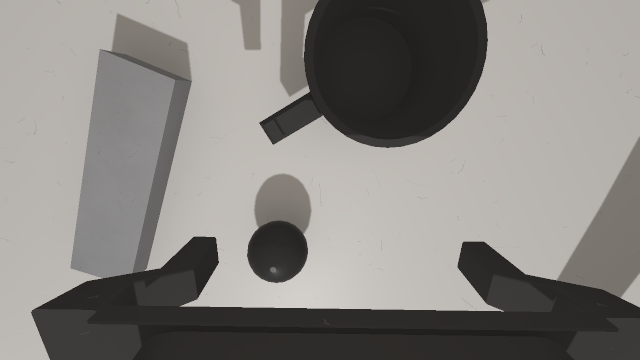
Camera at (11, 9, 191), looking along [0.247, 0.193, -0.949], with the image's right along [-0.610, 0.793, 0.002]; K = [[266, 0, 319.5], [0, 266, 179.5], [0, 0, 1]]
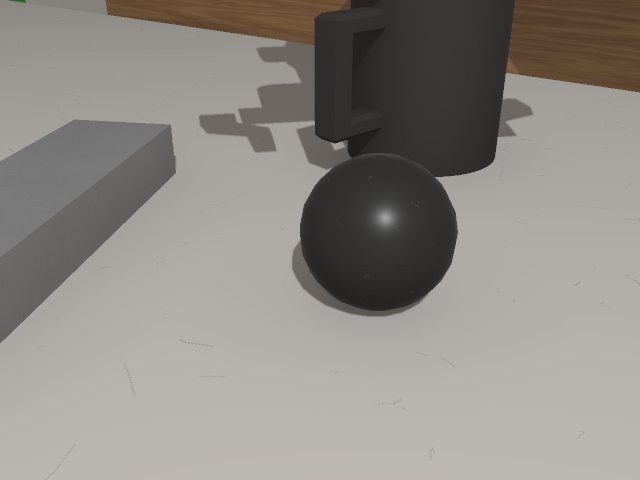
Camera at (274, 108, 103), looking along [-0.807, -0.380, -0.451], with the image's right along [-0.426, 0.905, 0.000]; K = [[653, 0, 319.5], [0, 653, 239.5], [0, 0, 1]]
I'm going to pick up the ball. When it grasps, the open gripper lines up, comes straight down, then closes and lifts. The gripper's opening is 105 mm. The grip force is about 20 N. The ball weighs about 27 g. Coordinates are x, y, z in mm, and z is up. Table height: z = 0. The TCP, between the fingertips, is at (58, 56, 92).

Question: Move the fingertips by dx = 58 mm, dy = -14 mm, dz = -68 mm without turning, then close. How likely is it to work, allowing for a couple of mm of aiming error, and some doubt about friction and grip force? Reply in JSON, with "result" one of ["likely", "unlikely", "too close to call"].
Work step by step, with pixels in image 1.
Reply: Open fingertips: (193, 242) and (340, 245)
Their height above the table: 24 mm
Way in: clear.
The fingers overlap it by 20 mm from their tips.
Width at the pads: 42 mm
Once gripped, the pads press on it about 15° from head-on.
Weight: about 27 g
Center of mass: (278, 250), 7 mm horizontally from the middle of where it's gripped
The pads can hold that.
Answer: {"result": "likely"}
